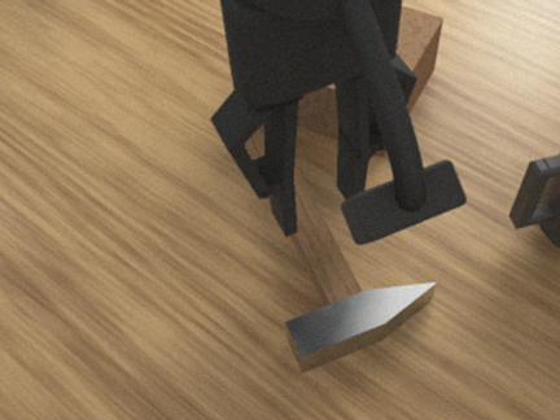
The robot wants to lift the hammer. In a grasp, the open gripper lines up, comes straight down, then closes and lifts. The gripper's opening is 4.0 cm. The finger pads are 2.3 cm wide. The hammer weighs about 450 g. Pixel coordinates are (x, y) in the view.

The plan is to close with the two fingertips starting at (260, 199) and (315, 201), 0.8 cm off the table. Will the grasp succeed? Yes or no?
No
